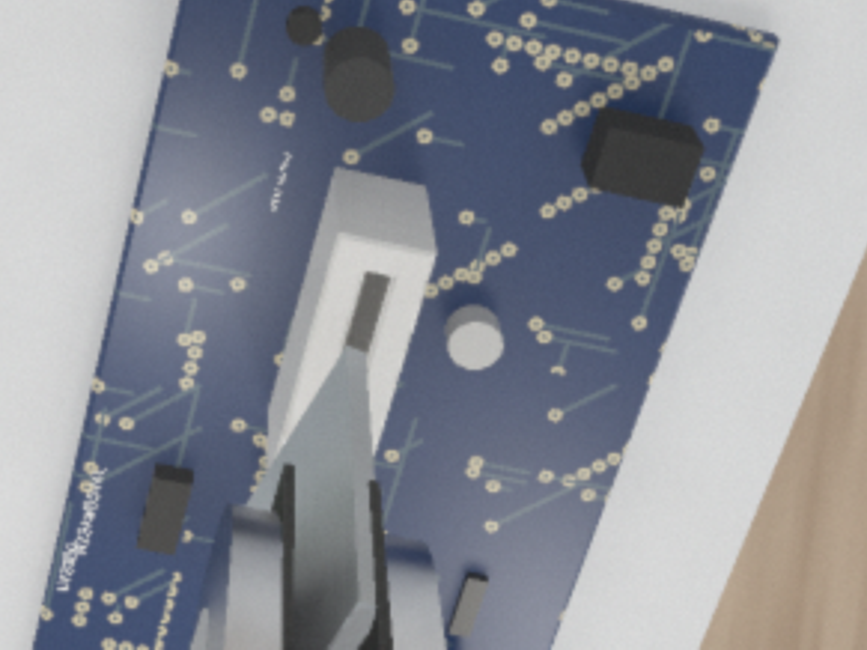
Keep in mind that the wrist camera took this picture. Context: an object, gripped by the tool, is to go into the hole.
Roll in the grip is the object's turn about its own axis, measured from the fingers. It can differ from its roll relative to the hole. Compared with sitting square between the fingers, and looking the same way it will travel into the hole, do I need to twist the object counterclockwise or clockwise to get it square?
counterclockwise
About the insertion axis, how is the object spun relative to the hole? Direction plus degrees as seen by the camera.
CW 14°
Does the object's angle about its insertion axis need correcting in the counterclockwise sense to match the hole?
Yes.
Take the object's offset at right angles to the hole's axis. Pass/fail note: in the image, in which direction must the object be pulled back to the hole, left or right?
Right
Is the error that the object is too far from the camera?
Yes
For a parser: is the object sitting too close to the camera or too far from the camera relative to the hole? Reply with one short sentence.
It is too far from the camera.
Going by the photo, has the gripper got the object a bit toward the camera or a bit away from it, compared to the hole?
A bit away from the camera, 1.7 mm.
